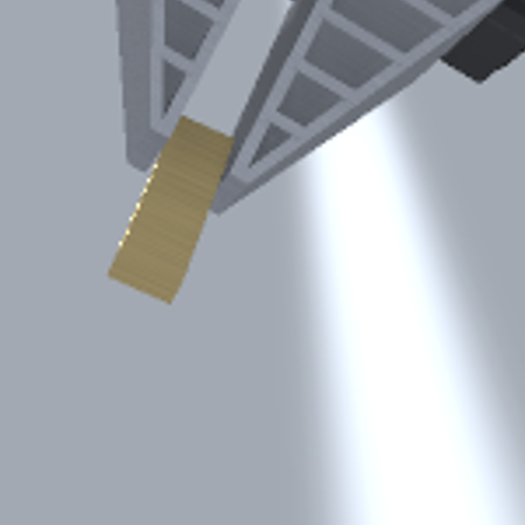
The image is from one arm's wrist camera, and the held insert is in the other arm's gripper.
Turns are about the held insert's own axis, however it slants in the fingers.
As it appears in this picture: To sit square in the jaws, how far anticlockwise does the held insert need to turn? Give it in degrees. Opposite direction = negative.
-6
